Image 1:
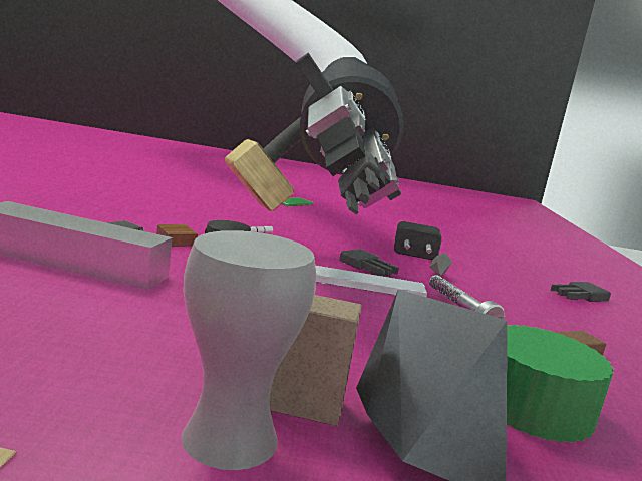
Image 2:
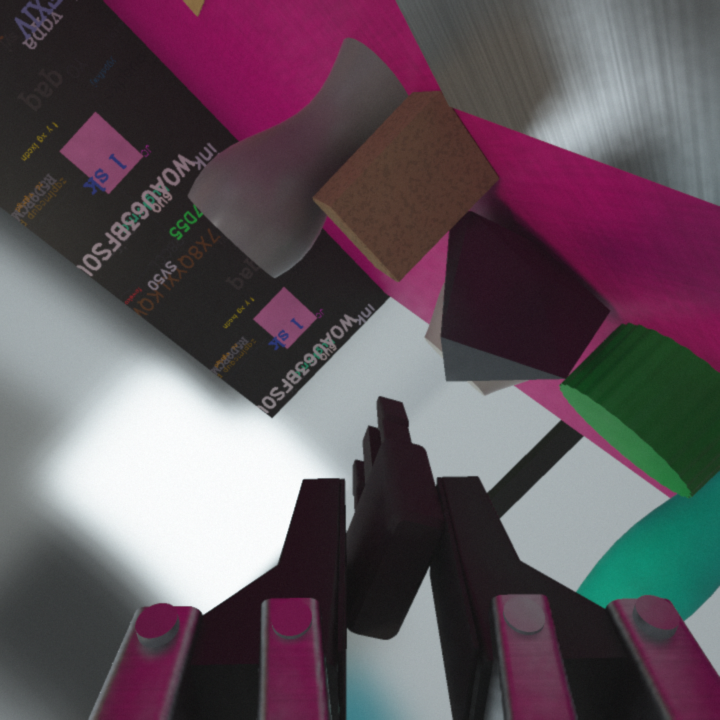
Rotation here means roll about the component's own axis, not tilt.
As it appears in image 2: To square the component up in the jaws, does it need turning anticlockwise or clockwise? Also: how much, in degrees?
Anticlockwise, 18°
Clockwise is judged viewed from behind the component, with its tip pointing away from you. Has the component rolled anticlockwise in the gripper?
No
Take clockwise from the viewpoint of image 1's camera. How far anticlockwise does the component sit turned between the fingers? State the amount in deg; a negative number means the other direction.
+18
